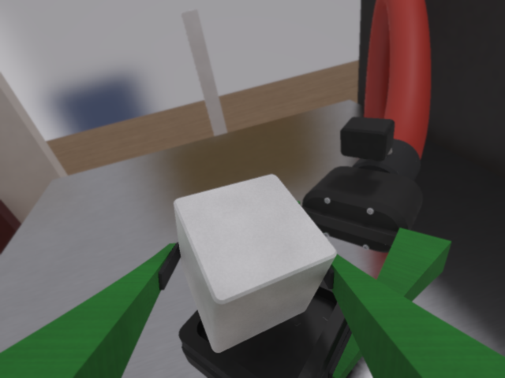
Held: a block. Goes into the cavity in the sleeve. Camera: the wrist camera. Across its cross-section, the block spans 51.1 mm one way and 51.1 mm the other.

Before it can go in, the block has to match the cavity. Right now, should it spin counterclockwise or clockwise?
counterclockwise
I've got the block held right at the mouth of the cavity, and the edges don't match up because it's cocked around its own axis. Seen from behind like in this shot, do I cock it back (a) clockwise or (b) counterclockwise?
b
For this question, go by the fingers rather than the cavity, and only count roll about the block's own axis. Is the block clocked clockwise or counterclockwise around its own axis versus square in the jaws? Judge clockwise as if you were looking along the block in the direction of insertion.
counterclockwise
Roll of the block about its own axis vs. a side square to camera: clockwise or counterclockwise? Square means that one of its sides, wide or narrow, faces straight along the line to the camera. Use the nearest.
counterclockwise
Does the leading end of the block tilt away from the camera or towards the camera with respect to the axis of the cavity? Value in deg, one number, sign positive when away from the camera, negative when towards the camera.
14.3
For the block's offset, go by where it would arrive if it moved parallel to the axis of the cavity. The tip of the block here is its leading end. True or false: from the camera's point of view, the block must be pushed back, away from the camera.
False
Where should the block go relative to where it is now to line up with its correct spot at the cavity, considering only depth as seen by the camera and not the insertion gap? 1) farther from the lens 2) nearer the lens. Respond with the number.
2
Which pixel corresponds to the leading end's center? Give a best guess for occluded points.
[241, 285]
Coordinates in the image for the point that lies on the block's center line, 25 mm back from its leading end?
[246, 259]
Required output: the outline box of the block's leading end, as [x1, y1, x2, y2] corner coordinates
[182, 236, 305, 352]
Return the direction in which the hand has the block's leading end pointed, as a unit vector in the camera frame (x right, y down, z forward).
[-0.09, 0.71, 0.70]
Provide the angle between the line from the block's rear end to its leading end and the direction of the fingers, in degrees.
58.0
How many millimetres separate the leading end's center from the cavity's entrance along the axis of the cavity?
14.9 mm
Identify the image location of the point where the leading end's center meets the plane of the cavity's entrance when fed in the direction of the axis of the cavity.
[246, 303]
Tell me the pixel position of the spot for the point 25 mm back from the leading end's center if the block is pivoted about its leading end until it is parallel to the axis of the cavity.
[233, 251]
